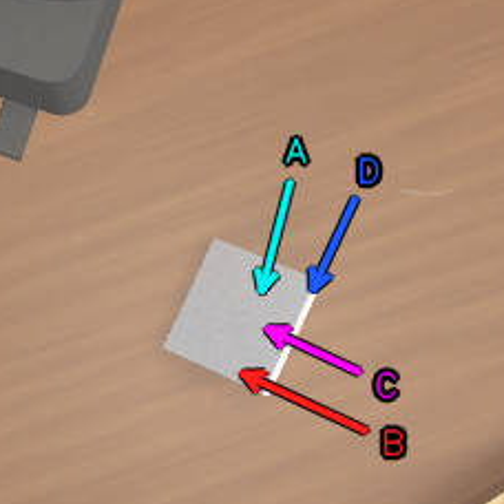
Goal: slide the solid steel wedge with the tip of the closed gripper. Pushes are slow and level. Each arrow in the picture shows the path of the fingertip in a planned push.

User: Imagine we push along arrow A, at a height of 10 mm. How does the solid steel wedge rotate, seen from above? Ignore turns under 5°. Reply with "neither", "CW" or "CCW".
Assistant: neither
